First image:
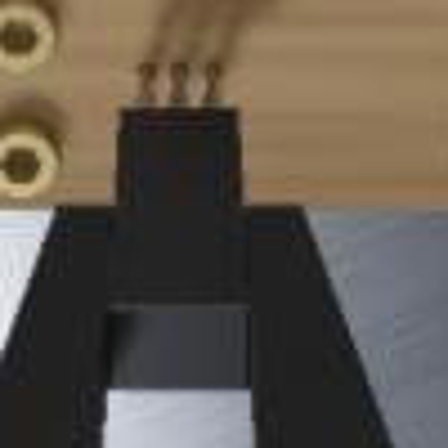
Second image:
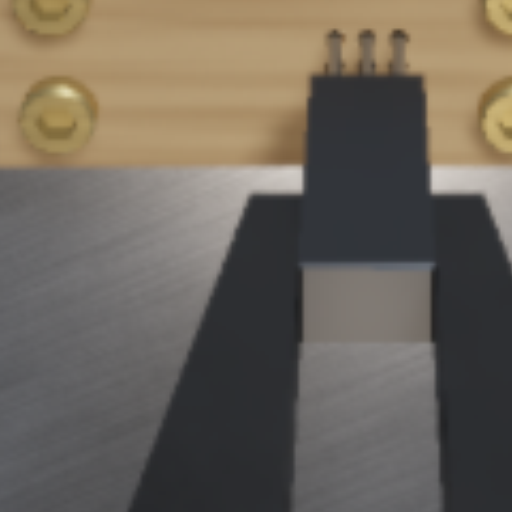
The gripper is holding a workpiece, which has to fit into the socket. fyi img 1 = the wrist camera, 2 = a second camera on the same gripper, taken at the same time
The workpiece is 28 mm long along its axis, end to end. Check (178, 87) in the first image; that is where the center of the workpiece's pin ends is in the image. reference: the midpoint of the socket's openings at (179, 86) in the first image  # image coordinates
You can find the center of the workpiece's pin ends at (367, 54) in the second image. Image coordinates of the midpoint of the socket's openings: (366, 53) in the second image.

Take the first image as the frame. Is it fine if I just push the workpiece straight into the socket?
Yes. It's lined up and straight, so guide it straight in.
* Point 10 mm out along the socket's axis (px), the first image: (179, 166)
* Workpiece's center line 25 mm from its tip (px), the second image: (366, 273)
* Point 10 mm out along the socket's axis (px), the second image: (366, 129)
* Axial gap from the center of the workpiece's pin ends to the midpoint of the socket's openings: 0.2 mm
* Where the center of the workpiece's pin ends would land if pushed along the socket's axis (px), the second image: (367, 53)
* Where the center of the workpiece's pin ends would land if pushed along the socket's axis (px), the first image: (178, 86)
